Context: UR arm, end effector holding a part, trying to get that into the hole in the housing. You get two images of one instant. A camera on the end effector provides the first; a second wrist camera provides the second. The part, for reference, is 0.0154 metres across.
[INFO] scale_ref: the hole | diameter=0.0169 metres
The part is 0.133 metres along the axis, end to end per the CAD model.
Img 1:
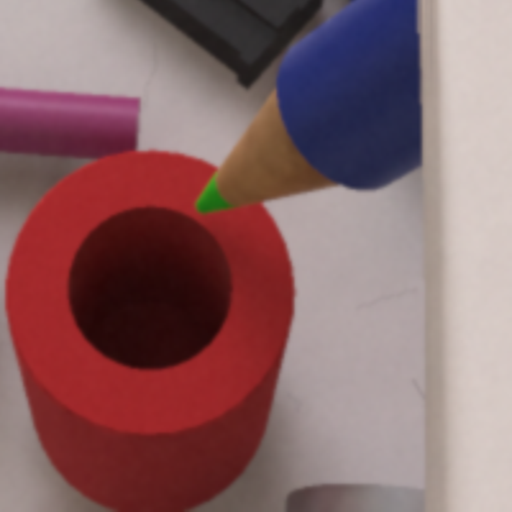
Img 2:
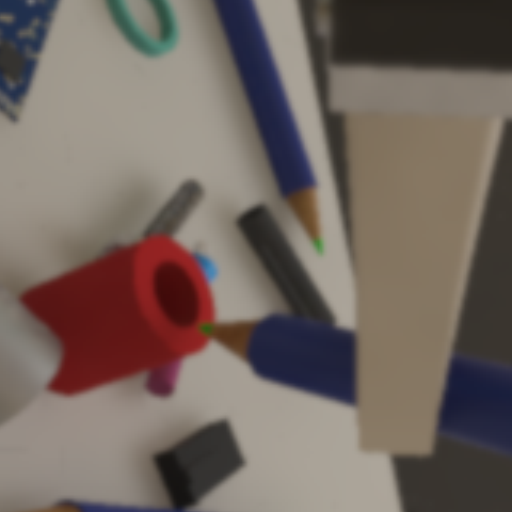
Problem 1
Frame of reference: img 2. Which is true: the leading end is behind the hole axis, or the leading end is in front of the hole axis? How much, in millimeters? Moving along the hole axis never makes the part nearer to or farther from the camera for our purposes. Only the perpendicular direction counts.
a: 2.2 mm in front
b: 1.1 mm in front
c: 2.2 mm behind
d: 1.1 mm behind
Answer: d

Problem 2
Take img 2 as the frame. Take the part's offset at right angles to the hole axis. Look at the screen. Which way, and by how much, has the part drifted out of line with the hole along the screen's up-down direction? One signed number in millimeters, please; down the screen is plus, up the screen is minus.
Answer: +9.3 mm

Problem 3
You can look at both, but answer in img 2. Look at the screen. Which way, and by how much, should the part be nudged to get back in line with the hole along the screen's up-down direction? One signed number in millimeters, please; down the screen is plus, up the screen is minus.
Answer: -9.3 mm

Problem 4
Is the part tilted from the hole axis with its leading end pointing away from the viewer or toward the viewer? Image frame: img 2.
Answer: away

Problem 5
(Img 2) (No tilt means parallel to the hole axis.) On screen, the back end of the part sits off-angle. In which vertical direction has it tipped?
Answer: Down

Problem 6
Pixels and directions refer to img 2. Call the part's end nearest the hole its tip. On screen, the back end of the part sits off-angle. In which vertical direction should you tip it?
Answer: Up

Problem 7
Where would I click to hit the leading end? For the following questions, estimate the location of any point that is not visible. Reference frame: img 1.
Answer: (201, 206)

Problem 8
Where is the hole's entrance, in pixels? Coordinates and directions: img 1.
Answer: (150, 285)

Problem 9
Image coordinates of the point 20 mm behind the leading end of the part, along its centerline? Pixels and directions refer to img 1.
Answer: (310, 134)

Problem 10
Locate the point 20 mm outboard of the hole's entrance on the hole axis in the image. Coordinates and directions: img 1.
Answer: (149, 217)

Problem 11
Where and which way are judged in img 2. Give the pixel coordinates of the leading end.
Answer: (200, 327)

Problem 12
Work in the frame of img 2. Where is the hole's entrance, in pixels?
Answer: (177, 294)

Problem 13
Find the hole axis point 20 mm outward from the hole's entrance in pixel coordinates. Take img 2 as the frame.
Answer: (244, 268)

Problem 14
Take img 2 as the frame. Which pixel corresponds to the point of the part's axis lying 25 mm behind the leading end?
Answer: (271, 346)

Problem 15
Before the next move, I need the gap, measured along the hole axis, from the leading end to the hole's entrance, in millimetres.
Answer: 2.1

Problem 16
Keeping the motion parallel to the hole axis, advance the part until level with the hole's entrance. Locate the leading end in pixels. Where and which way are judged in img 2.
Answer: (193, 329)

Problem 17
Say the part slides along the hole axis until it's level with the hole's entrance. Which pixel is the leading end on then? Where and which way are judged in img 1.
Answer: (201, 213)

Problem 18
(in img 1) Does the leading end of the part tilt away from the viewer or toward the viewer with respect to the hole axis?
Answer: toward

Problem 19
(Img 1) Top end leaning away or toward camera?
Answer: away
